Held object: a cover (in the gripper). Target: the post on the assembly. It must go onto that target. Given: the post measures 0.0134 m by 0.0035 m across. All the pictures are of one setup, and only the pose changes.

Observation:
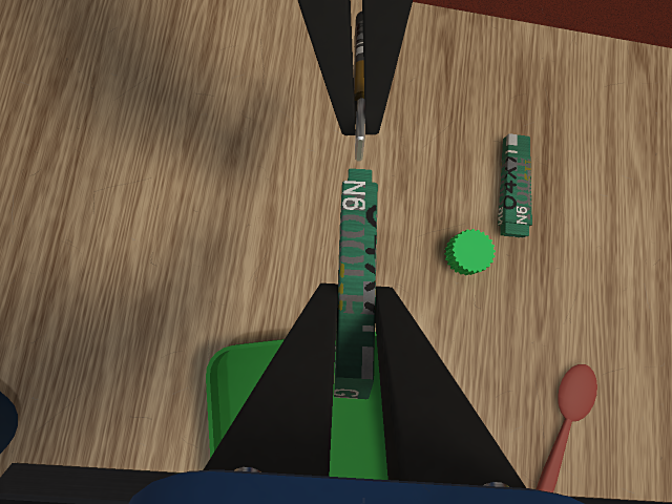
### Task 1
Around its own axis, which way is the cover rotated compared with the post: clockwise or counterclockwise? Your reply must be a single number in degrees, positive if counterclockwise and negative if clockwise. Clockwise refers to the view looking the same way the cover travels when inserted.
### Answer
0

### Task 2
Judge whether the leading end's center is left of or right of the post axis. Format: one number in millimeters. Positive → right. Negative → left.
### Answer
0.0

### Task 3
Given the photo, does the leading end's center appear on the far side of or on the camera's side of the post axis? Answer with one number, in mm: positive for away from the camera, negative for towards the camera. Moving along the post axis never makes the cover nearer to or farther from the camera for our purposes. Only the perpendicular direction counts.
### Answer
0.0
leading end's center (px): (358, 186)
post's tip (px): (359, 150)

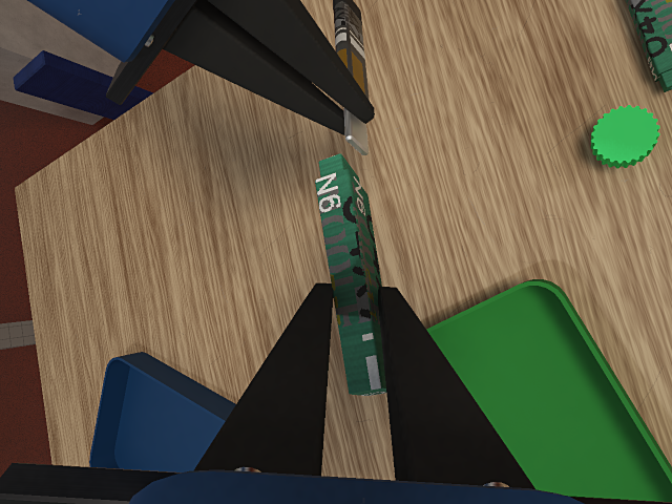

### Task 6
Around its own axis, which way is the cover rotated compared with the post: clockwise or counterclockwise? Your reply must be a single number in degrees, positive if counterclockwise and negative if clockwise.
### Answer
-15

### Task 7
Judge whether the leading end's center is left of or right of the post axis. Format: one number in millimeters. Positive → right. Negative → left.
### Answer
-7.3

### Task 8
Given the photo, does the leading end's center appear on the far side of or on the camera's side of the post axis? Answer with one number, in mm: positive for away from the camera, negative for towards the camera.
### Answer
-7.5
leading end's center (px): (339, 169)
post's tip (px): (357, 147)

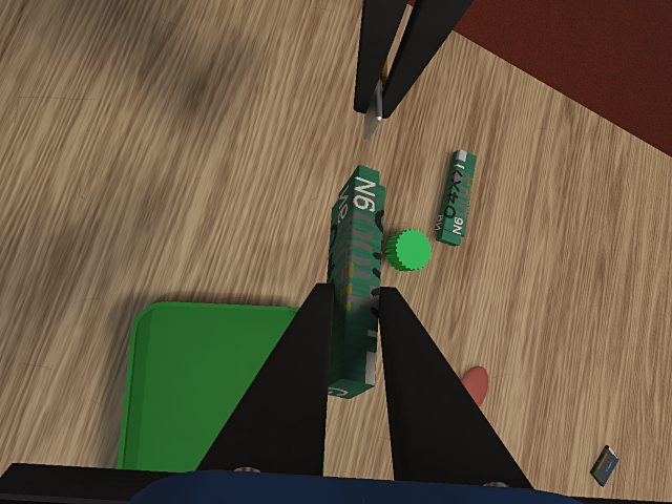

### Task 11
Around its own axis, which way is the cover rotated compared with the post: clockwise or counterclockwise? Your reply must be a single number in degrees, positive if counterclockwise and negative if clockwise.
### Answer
-4

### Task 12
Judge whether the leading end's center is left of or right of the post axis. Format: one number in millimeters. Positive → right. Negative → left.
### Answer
-4.8

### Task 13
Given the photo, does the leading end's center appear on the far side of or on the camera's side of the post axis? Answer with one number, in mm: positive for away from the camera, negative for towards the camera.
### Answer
2.0
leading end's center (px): (358, 182)
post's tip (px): (372, 130)
